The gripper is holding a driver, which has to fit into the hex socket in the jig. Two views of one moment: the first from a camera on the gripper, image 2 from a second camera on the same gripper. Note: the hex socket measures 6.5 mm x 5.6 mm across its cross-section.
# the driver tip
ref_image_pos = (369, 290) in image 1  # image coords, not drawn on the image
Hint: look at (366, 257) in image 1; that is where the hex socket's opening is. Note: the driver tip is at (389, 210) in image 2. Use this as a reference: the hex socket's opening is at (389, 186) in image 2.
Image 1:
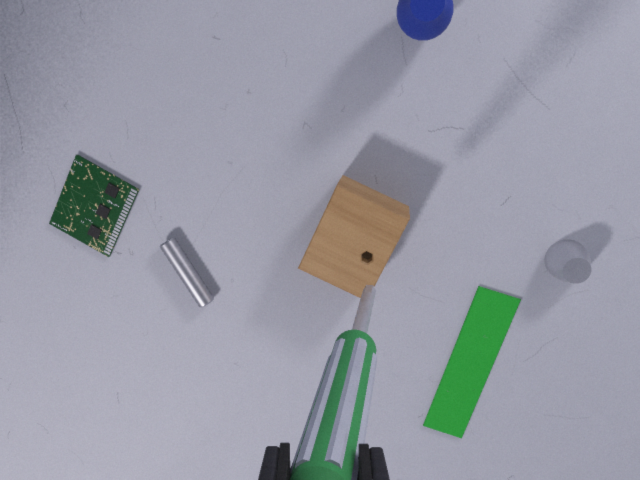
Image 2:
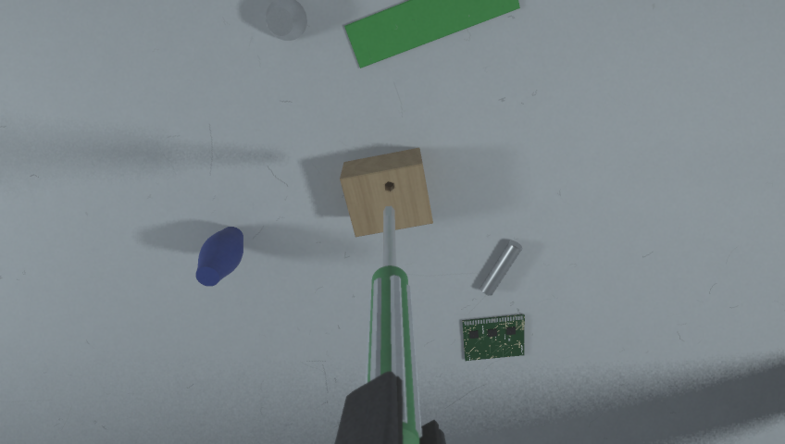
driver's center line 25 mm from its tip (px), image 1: (364, 311)
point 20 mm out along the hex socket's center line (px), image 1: (364, 270)
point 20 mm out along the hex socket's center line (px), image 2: (389, 201)
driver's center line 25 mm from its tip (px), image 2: (389, 236)
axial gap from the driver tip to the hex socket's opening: 39.0 mm
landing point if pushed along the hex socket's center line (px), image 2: (389, 180)
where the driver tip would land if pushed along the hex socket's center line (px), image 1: (373, 262)
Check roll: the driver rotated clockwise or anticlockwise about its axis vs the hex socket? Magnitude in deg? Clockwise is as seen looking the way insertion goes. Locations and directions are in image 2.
24° anticlockwise
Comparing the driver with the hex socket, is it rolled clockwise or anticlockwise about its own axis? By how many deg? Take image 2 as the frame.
24° anticlockwise
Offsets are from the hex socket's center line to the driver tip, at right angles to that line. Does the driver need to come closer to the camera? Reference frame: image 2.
No.
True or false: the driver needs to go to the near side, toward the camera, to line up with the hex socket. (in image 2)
False
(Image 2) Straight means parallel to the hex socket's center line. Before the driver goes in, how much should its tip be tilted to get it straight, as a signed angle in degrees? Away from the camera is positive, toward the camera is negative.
+2°
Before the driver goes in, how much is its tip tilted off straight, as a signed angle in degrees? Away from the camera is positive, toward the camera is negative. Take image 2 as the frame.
-2°
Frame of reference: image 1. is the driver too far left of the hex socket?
no
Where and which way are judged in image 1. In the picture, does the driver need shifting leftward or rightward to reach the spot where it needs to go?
It needs shifting leftward.
